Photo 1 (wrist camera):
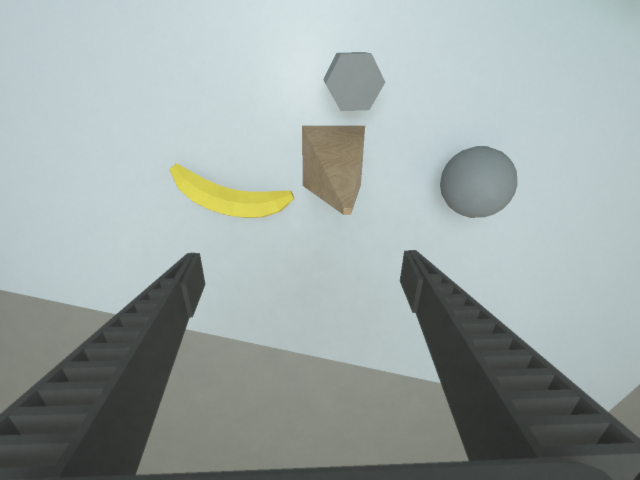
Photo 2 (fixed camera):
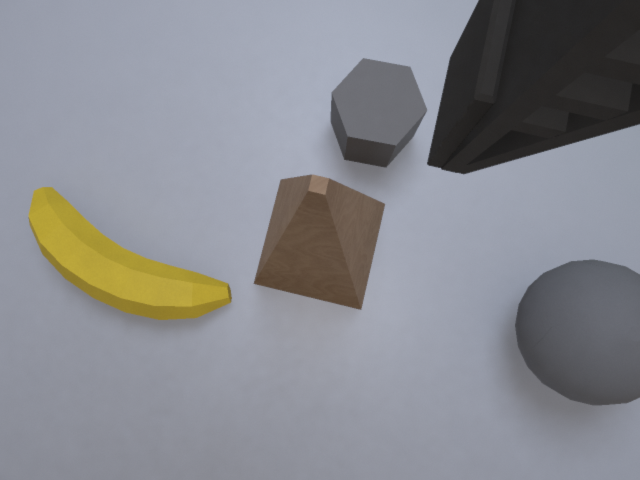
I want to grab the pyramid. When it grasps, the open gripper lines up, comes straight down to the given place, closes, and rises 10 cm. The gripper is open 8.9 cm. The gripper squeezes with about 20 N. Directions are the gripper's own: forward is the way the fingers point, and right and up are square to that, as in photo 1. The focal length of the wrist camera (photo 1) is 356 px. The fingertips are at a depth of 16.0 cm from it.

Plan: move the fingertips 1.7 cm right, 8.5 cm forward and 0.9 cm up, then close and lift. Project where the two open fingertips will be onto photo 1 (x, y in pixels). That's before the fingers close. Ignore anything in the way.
[259, 181] and [396, 181]

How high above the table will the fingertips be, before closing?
8.6 cm

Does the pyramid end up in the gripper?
Yes.
